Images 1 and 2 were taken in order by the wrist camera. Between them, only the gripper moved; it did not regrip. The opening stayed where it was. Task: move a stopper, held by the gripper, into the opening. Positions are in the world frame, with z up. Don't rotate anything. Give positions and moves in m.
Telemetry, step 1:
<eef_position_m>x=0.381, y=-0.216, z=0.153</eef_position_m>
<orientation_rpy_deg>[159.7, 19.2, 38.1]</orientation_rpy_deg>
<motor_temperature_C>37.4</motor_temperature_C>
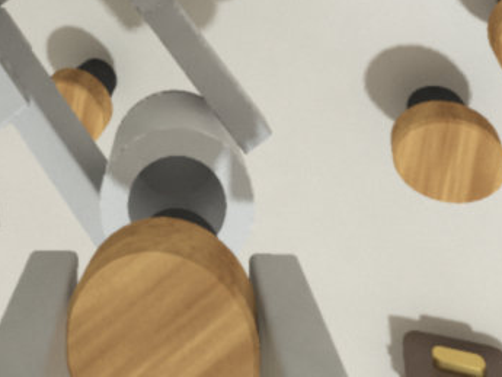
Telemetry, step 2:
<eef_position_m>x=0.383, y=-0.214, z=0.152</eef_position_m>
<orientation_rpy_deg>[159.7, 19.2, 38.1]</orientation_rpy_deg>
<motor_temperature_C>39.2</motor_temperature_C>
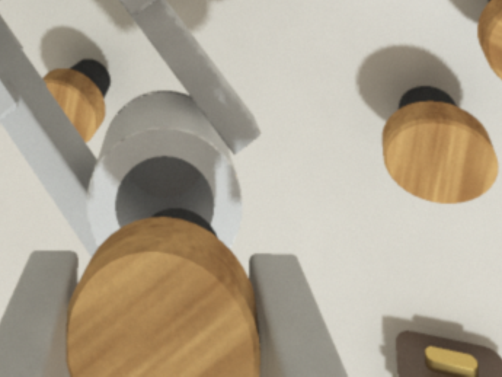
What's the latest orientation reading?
[159.7, 19.2, 38.1]
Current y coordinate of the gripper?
-0.214 m
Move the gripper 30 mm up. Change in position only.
x=0.000, y=0.000, z=0.030
